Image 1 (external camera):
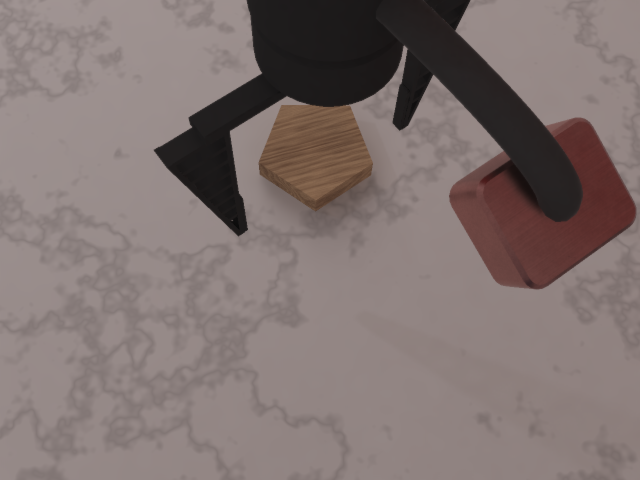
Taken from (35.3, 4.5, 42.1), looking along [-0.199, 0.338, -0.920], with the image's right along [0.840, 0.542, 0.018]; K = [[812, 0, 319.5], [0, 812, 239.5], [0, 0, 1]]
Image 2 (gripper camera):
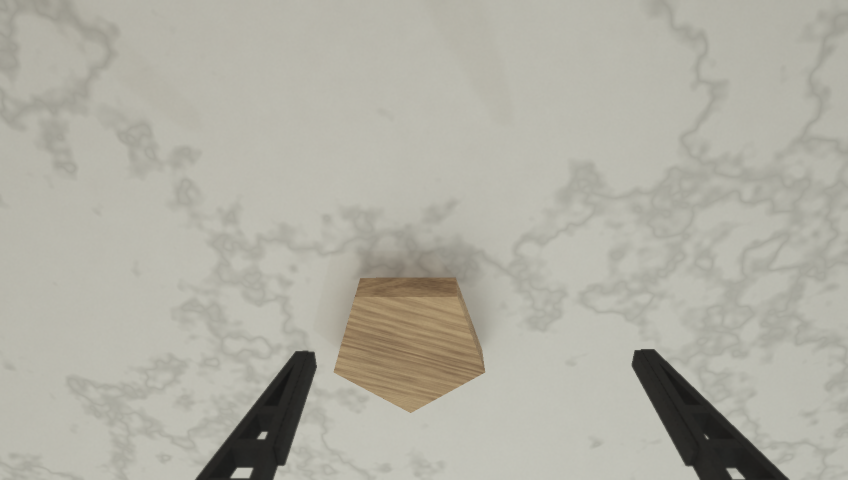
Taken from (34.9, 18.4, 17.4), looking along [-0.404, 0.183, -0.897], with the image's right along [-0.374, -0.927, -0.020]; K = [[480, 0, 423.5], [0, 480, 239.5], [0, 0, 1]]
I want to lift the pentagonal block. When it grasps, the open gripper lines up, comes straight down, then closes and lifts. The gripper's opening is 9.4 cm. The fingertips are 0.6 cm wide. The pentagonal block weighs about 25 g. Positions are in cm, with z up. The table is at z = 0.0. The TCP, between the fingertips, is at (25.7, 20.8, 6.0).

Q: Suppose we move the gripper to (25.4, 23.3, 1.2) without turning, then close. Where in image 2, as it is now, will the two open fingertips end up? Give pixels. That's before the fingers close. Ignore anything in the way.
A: (292, 301) and (525, 299)

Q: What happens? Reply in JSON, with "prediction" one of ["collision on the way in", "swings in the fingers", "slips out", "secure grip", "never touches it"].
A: {"prediction": "secure grip"}
